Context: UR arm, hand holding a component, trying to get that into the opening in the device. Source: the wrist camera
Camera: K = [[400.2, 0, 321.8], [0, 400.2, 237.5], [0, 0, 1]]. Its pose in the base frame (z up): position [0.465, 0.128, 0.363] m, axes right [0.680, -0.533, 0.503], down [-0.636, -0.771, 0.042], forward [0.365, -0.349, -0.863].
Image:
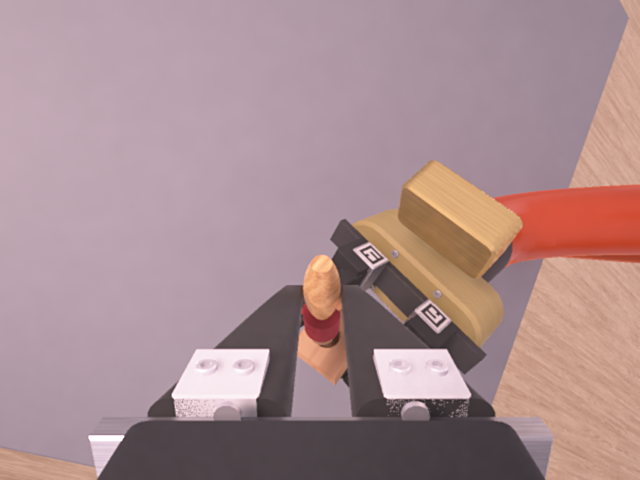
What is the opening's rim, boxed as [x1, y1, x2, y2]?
[313, 321, 340, 347]
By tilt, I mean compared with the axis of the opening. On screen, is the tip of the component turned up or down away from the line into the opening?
down
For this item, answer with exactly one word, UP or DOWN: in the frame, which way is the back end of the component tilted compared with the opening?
UP
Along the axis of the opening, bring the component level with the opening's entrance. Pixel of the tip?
(321, 333)
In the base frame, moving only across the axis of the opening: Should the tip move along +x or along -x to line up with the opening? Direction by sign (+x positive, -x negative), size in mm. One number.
1.3
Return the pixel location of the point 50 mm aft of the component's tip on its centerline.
(321, 274)
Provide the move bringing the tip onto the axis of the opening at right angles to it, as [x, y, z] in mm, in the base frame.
[1.3, -1.6, 1.3]
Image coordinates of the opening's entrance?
(327, 334)
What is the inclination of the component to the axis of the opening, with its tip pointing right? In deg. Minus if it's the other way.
0
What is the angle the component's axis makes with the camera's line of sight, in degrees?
23°
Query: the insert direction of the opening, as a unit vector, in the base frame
[0.18, -0.54, -0.82]
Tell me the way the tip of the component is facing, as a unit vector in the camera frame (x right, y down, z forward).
[0.00, 0.60, 0.80]
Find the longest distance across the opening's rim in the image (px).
27 px
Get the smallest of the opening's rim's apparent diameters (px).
26 px
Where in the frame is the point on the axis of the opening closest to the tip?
(327, 334)
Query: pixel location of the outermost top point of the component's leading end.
(321, 321)
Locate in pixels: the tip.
(321, 333)
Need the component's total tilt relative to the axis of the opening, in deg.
21°
